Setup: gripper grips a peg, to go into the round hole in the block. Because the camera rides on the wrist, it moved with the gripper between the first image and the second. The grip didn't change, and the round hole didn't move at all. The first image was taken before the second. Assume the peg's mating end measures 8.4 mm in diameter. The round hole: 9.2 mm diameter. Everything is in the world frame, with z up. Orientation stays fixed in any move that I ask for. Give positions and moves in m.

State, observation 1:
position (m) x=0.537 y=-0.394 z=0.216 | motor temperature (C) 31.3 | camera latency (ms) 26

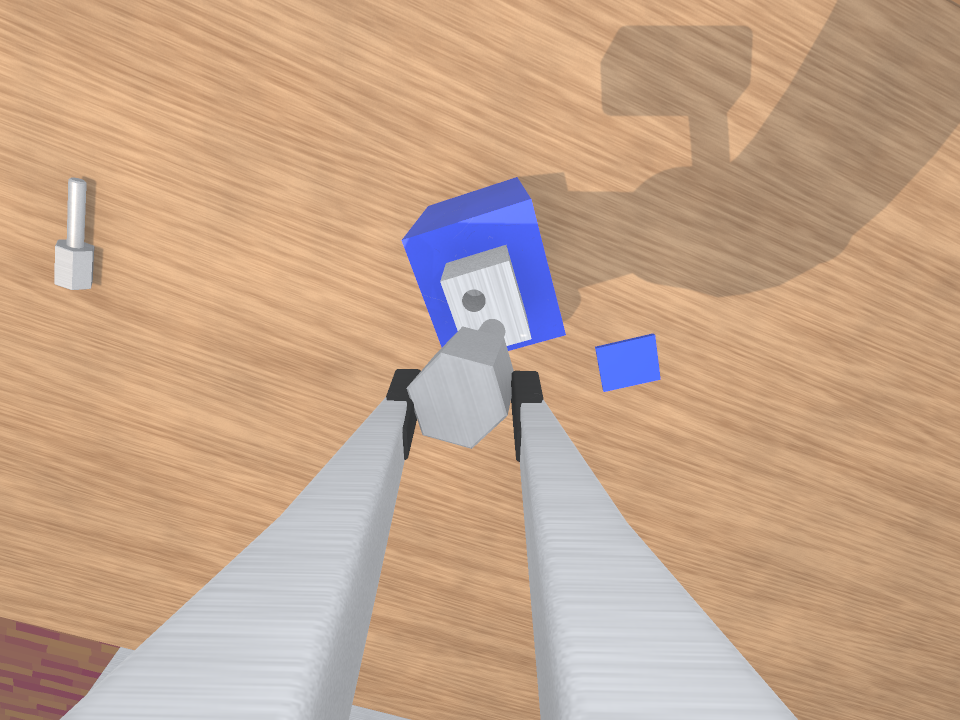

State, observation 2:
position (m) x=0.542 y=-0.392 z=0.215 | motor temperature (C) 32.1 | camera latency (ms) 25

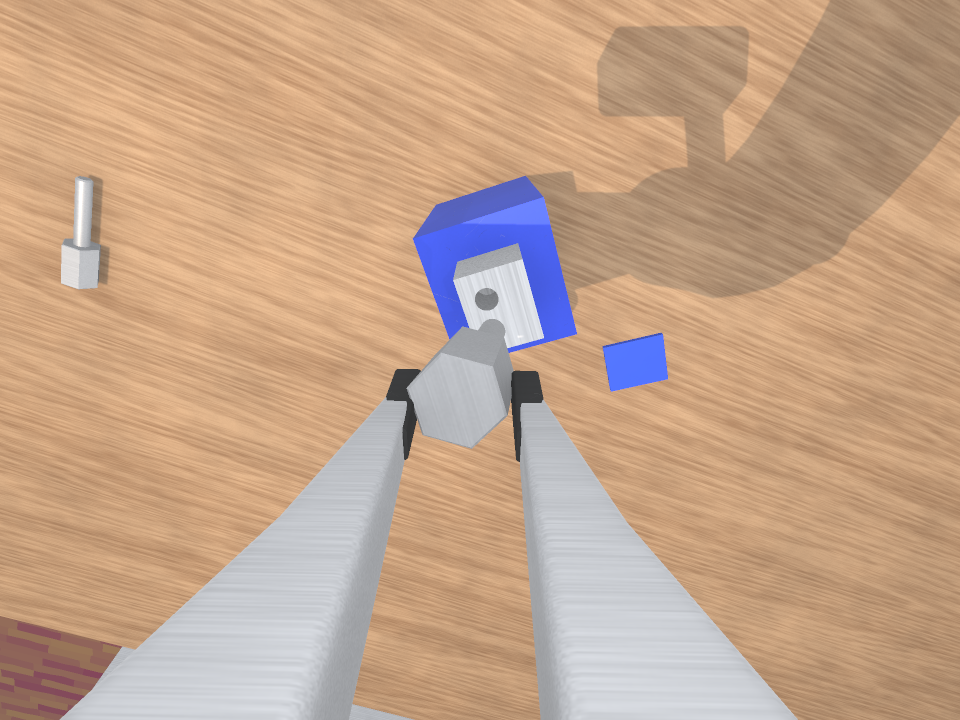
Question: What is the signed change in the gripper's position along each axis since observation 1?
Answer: x=0.005 y=0.002 z=-0.001
